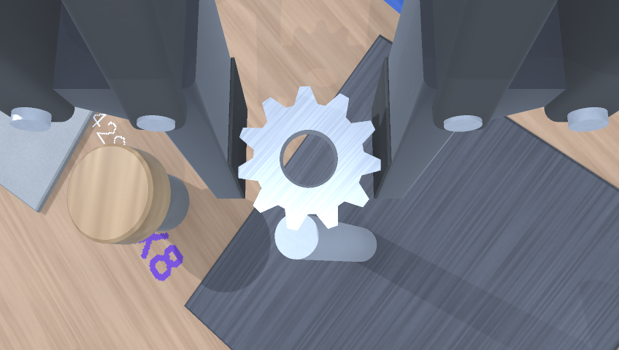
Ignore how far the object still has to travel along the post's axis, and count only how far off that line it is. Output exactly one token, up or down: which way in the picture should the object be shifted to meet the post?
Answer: down

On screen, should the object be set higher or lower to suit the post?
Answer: lower

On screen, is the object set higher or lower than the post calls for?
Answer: higher

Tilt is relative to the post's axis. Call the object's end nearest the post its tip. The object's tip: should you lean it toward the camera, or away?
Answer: toward

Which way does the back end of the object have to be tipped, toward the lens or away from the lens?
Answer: Away from the lens

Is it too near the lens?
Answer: Yes

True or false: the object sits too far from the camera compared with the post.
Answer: False

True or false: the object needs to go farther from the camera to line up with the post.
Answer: True

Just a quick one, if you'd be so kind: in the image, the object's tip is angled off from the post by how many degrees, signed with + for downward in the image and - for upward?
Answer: -3°

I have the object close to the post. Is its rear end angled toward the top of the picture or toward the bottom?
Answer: Bottom
